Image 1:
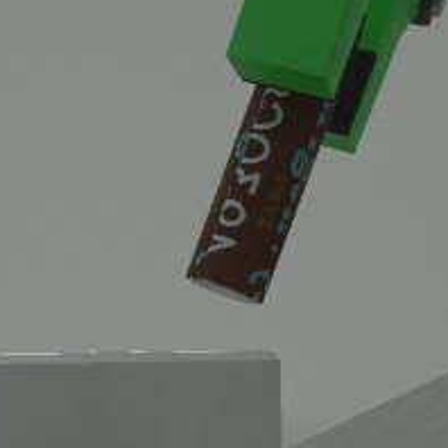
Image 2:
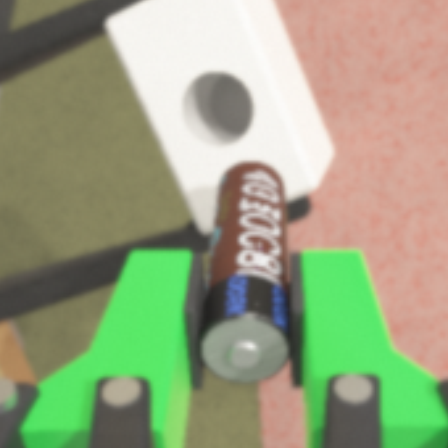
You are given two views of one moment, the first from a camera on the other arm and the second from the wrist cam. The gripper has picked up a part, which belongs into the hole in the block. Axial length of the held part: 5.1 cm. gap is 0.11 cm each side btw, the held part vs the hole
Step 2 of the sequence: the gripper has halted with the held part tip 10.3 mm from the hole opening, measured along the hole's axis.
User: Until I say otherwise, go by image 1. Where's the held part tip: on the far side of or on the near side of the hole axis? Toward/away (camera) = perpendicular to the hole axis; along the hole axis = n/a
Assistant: Far side

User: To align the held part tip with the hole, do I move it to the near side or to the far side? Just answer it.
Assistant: Near side

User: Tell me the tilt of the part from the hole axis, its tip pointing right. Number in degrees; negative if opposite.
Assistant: -21

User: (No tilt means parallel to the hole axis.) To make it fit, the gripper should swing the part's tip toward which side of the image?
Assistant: Right
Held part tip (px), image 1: (223, 291)
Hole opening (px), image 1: (121, 352)
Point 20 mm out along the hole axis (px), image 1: (119, 235)
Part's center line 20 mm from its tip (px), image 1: (262, 183)
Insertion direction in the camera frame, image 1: [0.01, 1.00, 0.06]
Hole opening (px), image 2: (217, 109)
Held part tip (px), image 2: (251, 189)
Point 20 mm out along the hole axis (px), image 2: (194, 116)
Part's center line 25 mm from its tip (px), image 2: (248, 257)
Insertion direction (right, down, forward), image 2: [0.13, -0.29, 0.95]
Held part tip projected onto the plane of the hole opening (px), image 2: (259, 181)
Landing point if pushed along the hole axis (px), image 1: (223, 350)

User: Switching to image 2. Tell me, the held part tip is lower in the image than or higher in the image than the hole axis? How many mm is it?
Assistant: Lower, 15.8 mm

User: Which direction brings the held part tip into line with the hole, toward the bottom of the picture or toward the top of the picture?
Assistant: Up
